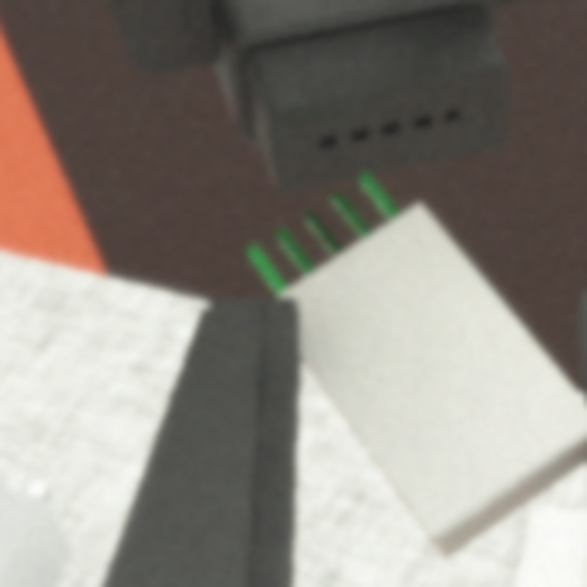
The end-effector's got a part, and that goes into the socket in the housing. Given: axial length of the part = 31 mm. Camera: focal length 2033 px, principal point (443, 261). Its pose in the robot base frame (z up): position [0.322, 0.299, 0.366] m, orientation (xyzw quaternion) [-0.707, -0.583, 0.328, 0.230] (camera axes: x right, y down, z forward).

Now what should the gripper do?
Tilt the part's tail end 15 deg left and 3 deg to the near side, pivoting on its tip. Turn it 15 deg clockwise, as seen from its tail end. Shift the part 8 mm right. Then push it straight in.
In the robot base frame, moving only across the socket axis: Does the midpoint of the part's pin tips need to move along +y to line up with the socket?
Yes
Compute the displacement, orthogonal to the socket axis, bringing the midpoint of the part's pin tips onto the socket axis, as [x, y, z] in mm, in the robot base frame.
[-1.3, 8.1, -0.1]
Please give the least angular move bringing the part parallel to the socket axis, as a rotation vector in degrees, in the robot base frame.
[-1, -3, -15]
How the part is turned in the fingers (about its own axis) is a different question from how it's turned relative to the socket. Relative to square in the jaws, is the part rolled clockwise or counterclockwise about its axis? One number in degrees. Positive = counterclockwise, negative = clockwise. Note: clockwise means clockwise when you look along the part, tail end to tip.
15
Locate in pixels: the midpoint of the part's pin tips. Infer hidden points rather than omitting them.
(308, 214)
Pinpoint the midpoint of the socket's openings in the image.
(391, 130)
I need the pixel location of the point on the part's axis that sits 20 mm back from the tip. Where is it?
(443, 389)
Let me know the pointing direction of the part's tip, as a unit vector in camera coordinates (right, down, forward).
[-0.51, -0.63, 0.58]
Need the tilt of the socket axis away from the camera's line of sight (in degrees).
45
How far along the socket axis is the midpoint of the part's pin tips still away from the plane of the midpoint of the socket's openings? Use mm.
6 mm
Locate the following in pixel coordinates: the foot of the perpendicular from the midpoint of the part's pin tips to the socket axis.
(411, 181)
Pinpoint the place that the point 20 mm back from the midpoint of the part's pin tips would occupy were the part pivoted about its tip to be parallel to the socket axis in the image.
(375, 412)
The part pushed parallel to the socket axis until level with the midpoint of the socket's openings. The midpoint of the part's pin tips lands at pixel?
(291, 162)
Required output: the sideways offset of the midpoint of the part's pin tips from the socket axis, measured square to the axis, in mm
8
